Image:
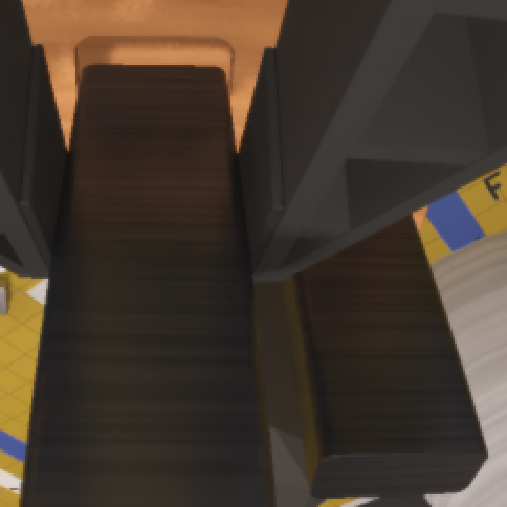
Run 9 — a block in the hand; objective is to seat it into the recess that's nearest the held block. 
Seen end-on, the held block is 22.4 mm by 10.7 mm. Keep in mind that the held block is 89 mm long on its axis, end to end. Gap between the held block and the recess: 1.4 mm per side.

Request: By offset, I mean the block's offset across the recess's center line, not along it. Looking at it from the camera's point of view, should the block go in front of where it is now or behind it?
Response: front
